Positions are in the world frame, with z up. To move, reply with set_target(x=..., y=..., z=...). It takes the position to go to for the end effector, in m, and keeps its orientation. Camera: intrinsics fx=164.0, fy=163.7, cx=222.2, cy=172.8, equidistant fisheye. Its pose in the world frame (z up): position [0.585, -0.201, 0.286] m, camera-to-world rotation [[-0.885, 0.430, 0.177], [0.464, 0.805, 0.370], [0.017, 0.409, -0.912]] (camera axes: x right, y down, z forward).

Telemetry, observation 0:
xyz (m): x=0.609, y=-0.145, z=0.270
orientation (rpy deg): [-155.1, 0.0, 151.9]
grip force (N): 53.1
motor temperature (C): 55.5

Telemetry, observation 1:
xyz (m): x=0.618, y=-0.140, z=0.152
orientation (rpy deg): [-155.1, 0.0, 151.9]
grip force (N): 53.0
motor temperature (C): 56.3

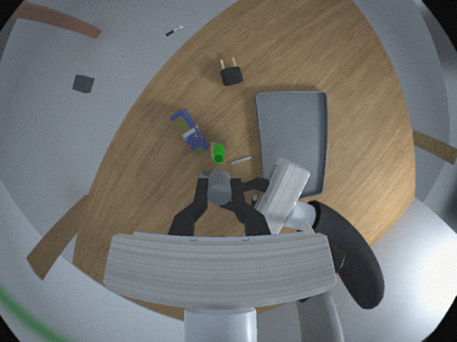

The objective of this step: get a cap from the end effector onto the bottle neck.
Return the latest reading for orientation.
[-155.1, 0.0, 151.9]
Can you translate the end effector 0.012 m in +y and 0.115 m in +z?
set_target(x=0.618, y=-0.128, z=0.267)
